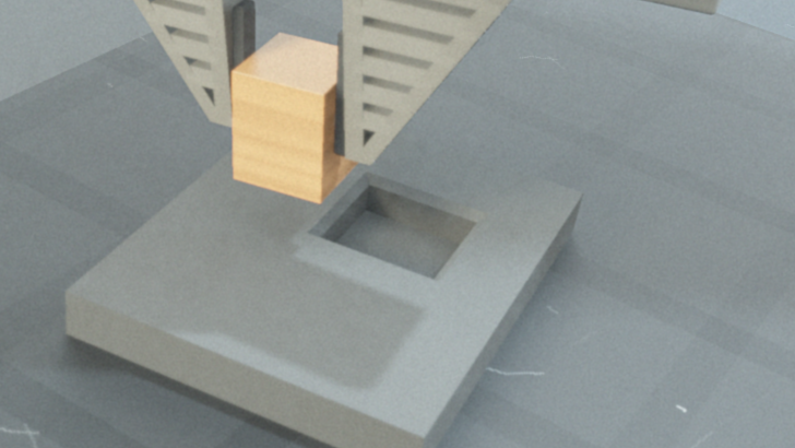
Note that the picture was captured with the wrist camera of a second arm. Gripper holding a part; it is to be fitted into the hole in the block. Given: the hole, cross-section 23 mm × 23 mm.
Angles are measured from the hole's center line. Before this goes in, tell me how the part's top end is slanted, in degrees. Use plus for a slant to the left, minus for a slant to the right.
+5°

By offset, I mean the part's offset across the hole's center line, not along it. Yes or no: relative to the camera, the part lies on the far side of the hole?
No

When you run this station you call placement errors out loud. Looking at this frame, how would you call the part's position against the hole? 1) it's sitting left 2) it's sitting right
1
